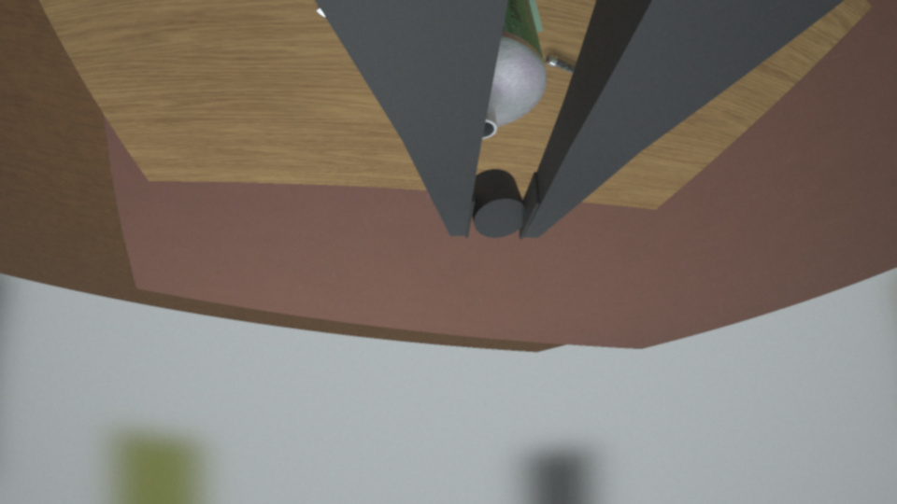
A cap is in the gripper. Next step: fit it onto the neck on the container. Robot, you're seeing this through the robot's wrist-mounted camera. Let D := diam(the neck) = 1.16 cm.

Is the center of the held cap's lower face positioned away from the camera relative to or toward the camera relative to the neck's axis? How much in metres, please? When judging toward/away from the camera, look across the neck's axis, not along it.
Away, 0.0025 m
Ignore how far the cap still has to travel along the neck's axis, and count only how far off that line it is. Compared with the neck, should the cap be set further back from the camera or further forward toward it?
Further forward
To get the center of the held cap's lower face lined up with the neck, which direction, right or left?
Left
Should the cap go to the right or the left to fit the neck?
It should go to the left.
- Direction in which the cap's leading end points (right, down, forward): [-0.13, -0.75, 0.65]
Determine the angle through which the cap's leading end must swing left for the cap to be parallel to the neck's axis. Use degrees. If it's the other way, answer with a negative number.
-8
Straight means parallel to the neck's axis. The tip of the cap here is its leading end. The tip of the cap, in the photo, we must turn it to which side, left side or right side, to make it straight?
right
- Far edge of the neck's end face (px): (481, 139)
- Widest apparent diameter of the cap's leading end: 50 px
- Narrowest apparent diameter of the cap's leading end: 37 px
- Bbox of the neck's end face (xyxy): [464, 119, 497, 139]
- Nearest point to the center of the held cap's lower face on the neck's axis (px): (485, 184)
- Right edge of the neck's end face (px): (497, 128)
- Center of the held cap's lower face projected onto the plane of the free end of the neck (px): (486, 133)
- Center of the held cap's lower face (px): (491, 188)
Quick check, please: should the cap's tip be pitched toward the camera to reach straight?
Yes
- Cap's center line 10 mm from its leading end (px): (497, 209)
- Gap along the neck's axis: 0.0225 m
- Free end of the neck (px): (480, 129)
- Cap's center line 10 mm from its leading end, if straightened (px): (493, 215)
